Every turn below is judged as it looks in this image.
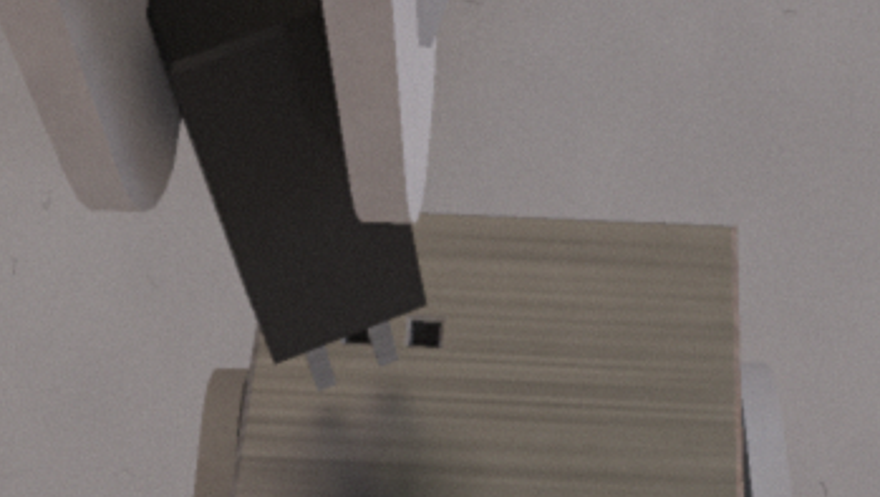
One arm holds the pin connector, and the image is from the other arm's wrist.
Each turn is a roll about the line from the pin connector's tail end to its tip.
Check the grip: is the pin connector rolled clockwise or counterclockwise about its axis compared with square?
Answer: Counterclockwise
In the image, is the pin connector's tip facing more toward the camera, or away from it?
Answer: Away
